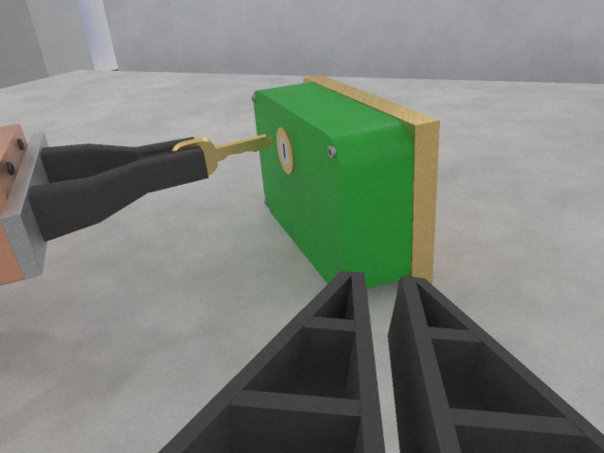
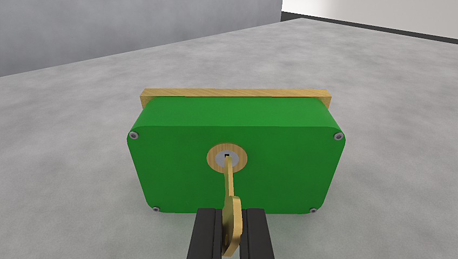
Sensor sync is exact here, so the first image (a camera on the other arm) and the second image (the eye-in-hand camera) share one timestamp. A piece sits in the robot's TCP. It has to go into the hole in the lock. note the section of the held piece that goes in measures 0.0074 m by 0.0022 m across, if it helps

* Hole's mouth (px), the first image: [284, 151]
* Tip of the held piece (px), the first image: [271, 140]
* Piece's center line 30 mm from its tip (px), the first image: [211, 155]
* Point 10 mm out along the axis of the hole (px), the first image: [264, 154]
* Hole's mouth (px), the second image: [227, 159]
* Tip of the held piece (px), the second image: [227, 157]
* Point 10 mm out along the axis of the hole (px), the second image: [226, 172]
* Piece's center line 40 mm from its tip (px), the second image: [230, 231]
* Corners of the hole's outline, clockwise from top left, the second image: [224, 154], [229, 154], [229, 164], [224, 164]
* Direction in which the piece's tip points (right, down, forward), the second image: [-0.03, -0.62, 0.79]
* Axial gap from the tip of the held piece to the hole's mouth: 5.7 mm
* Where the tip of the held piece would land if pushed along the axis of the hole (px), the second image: [227, 150]
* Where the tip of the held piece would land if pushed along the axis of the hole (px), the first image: [283, 138]
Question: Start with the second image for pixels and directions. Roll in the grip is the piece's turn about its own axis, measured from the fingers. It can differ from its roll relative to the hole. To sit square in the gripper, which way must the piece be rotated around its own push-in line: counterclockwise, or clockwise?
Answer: It must be rotated counterclockwise, by 17 degrees.
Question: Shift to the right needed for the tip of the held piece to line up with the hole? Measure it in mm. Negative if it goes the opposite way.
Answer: -0.2
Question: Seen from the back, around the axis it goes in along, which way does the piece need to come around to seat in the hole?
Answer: Counterclockwise
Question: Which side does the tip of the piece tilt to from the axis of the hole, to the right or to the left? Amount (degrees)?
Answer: Left, 2°
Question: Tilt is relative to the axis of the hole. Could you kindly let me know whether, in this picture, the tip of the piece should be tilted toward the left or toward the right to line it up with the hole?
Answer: The tip should be tilted toward the right.
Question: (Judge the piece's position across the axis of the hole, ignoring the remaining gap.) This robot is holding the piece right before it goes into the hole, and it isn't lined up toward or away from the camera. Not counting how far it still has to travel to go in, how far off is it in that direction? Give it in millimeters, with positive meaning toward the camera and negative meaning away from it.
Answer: +6.5 mm
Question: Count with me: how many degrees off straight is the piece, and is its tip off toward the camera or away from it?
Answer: 3 degrees, toward the camera.
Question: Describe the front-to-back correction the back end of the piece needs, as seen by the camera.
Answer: Leaning toward the camera
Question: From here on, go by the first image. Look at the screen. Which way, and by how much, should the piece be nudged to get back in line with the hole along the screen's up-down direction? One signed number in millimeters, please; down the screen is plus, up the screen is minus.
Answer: +6.0 mm
